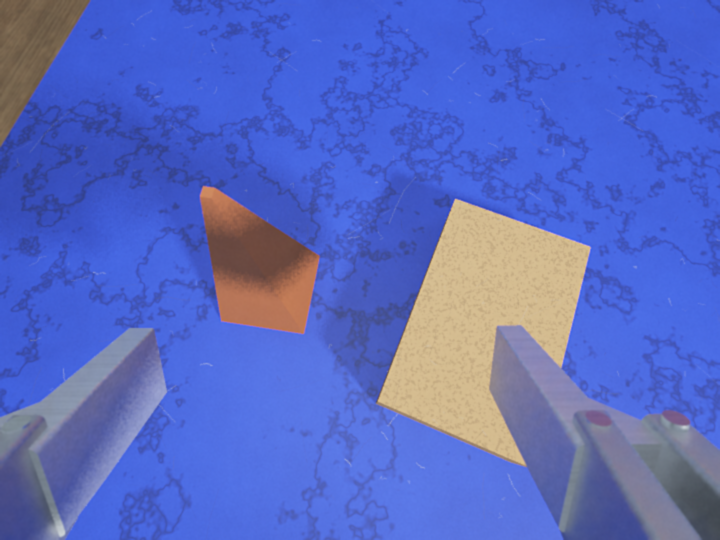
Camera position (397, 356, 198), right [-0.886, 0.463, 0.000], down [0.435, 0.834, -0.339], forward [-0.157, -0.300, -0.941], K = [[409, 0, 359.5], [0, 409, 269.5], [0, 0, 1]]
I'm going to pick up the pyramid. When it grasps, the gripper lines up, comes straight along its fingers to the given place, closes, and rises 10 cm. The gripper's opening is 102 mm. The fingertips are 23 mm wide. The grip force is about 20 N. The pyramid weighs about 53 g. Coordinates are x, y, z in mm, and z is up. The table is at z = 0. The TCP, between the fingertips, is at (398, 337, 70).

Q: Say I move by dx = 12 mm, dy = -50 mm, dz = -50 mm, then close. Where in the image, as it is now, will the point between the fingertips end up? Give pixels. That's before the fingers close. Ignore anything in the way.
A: (263, 288)

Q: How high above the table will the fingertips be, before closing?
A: 21 mm

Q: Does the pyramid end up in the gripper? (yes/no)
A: yes

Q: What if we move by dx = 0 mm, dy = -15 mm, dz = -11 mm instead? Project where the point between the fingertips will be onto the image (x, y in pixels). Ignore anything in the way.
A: (309, 324)

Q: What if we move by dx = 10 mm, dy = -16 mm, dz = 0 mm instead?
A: (274, 330)
